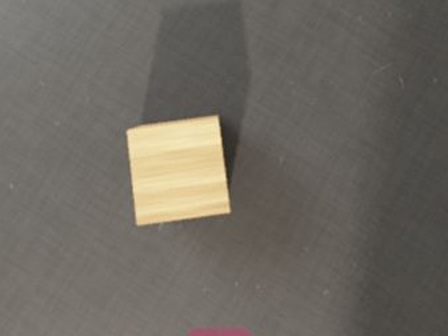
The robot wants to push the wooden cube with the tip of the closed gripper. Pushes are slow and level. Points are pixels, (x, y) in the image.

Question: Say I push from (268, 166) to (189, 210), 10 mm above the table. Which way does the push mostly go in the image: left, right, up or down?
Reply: left

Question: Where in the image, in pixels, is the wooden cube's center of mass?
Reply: (181, 165)

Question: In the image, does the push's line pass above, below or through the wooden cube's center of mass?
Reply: Below it

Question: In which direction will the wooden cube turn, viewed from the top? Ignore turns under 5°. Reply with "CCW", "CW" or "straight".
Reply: CW
